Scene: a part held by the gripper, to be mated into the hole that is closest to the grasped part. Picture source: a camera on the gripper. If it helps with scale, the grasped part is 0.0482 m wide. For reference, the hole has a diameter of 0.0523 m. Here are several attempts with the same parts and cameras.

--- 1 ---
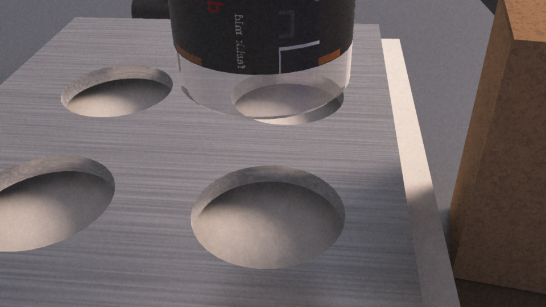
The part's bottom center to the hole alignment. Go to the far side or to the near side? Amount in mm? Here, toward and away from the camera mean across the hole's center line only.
0.0 mm
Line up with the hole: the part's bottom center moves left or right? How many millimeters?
0.0 mm
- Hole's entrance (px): (268, 211)

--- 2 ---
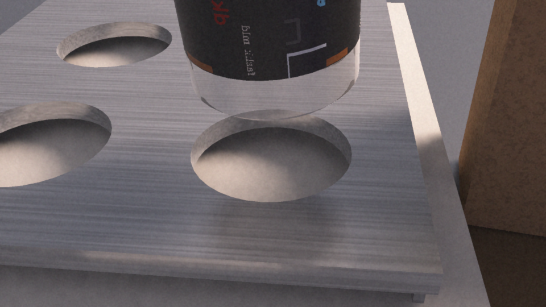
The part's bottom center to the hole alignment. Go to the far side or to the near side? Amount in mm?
Far side, 2.7 mm
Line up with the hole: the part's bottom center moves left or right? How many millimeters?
Left, 1.7 mm
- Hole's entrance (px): (271, 150)

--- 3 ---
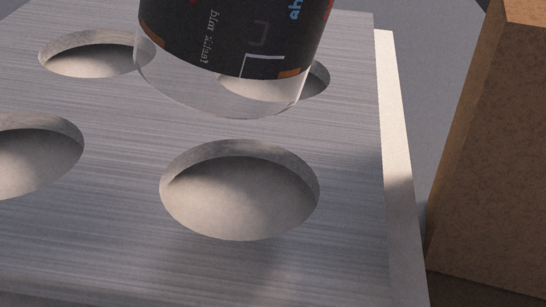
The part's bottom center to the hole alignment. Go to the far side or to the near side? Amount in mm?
Near side, 1.5 mm
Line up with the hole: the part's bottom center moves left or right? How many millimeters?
Right, 7.6 mm
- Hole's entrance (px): (240, 183)

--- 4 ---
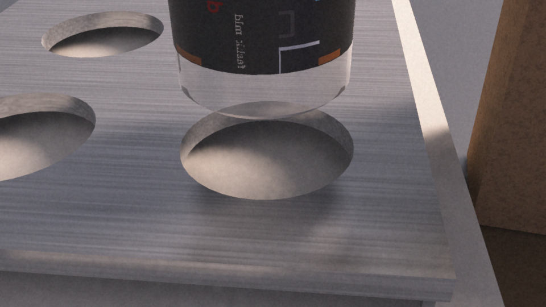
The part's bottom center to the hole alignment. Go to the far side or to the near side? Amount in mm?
Near side, 3.5 mm
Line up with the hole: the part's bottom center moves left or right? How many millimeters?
Right, 0.2 mm
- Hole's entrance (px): (266, 143)

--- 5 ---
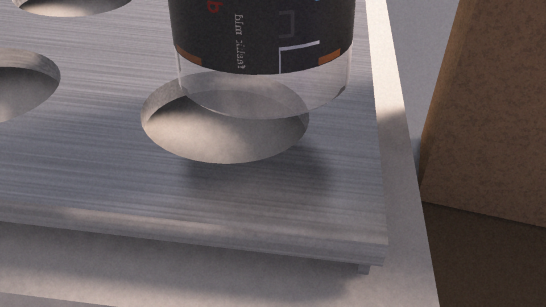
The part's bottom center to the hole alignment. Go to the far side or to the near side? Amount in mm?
Far side, 6.8 mm
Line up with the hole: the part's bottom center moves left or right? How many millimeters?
Left, 11.1 mm
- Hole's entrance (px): (226, 111)

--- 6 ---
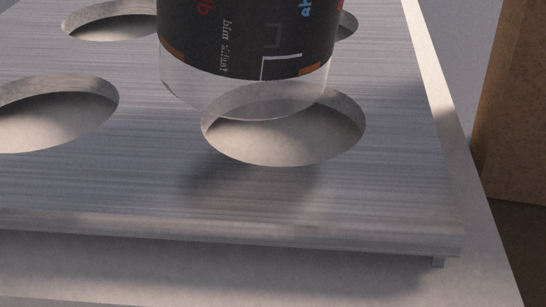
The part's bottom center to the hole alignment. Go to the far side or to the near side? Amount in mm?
Far side, 5.3 mm
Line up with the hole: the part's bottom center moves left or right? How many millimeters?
Right, 12.0 mm
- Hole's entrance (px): (283, 118)

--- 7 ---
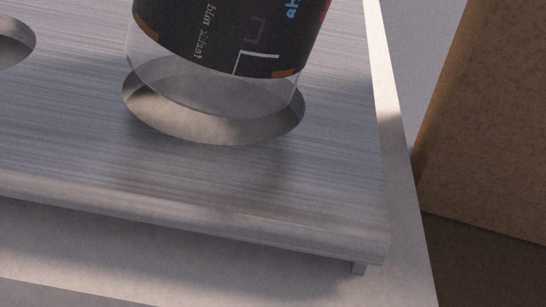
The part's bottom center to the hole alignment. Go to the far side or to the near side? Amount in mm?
Near side, 1.1 mm
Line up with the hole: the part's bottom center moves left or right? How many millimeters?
Right, 2.3 mm
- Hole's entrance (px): (216, 93)

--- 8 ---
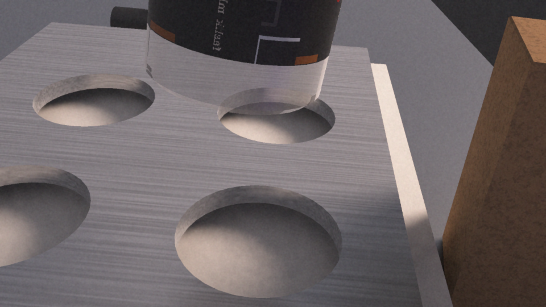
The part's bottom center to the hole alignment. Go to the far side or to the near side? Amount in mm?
Near side, 7.5 mm
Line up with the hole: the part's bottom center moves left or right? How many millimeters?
Right, 9.4 mm
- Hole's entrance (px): (259, 234)
